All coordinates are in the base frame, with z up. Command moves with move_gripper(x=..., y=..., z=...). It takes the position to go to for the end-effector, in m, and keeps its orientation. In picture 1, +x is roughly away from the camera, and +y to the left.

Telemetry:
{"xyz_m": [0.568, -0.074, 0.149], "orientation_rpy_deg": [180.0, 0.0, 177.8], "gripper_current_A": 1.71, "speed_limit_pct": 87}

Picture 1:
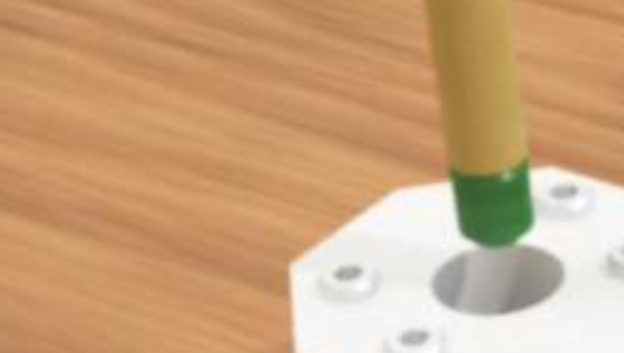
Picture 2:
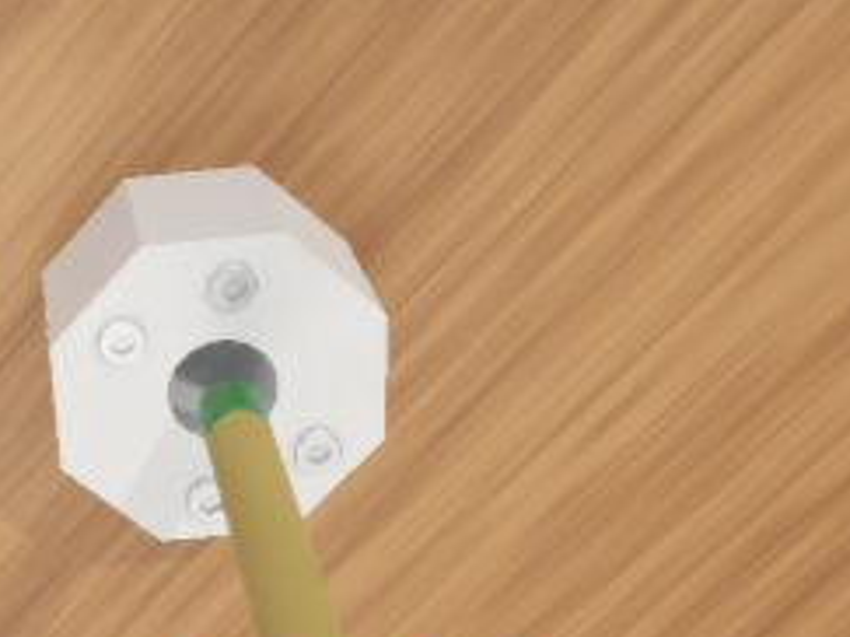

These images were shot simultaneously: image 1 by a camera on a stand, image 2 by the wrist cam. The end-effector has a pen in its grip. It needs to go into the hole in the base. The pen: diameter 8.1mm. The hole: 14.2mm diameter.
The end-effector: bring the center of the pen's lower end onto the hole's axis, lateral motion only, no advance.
move_gripper(x=0.568, y=-0.073, z=0.149)
